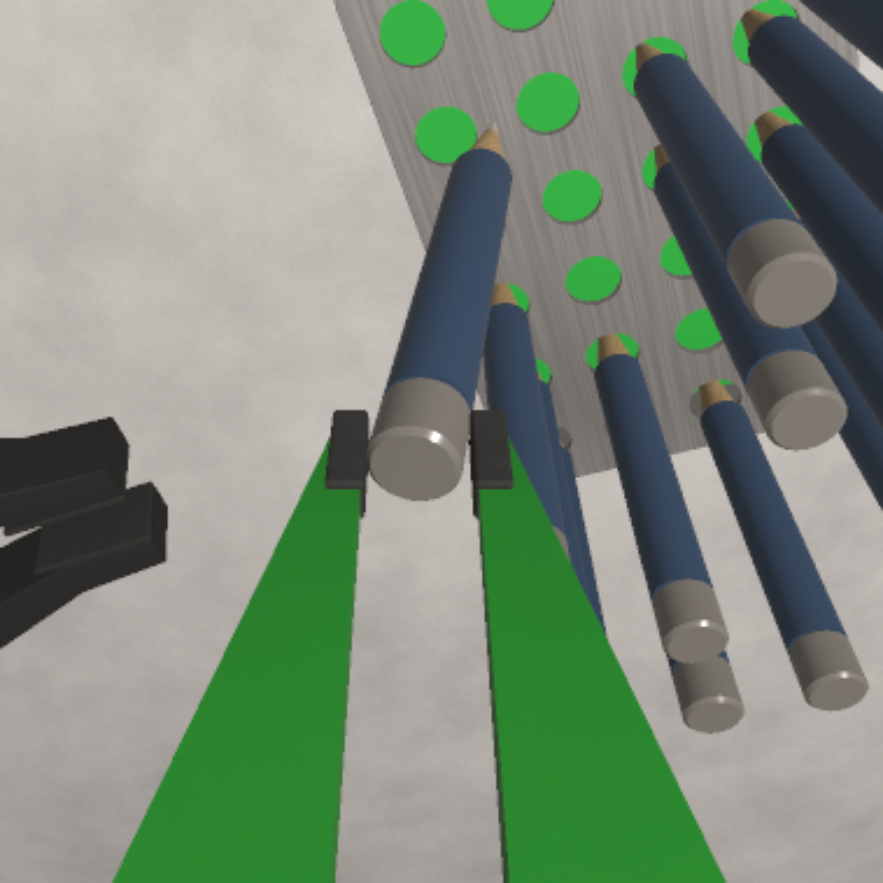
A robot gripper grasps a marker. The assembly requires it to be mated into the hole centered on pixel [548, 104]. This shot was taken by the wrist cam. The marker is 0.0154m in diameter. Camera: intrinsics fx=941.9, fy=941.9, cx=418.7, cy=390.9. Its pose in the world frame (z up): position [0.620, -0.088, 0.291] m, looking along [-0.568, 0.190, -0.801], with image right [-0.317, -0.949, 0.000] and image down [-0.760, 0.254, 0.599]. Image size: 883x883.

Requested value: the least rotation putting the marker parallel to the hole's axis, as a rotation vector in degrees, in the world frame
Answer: [8, -3, 0]
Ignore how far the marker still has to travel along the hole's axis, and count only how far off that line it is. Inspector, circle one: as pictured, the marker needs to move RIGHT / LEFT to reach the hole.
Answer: Right
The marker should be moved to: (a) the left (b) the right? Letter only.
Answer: b
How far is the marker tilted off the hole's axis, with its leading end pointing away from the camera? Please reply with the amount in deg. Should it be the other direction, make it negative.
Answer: +3
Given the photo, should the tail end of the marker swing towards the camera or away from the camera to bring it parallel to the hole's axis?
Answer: away
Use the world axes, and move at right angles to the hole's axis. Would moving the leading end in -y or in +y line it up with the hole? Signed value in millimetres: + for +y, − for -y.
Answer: -16.0
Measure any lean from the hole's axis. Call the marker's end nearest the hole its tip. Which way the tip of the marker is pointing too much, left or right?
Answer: It points too much to the right.
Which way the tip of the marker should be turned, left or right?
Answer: It should be turned to the left.
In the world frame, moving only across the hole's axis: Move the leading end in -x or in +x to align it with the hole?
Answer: -x
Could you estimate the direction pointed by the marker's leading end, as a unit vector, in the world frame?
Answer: [-0.05, -0.14, -0.99]
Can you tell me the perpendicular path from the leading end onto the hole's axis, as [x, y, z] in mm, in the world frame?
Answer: [-1.9, -16.0, 0.0]
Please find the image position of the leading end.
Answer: (493, 125)
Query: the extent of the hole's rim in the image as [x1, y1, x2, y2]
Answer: [516, 72, 580, 135]
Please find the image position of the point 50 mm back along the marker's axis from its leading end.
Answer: (475, 203)
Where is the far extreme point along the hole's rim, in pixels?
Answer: (554, 133)
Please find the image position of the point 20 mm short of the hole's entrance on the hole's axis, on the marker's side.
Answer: (556, 131)
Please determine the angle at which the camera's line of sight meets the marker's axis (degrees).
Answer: 21°
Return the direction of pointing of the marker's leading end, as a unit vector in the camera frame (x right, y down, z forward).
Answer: [0.15, -0.59, 0.79]
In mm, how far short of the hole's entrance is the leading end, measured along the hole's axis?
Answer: 7.2 mm
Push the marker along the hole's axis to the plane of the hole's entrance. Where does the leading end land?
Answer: (491, 115)
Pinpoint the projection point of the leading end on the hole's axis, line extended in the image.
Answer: (551, 113)
